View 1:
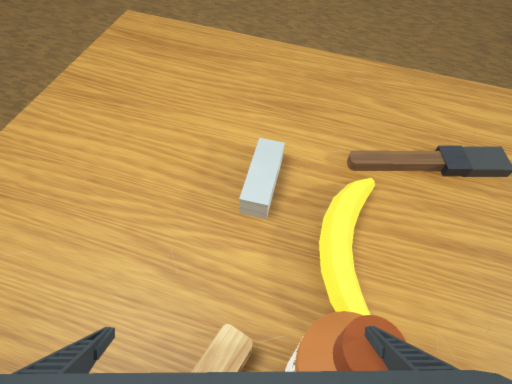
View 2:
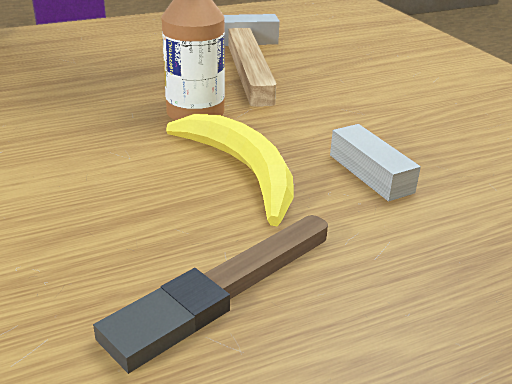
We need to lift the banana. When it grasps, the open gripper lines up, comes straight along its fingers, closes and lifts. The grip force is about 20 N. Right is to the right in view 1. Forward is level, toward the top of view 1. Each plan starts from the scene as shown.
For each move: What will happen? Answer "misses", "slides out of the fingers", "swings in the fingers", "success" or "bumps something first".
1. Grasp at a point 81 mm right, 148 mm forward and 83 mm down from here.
misses
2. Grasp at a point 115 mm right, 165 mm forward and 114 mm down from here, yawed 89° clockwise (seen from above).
slides out of the fingers
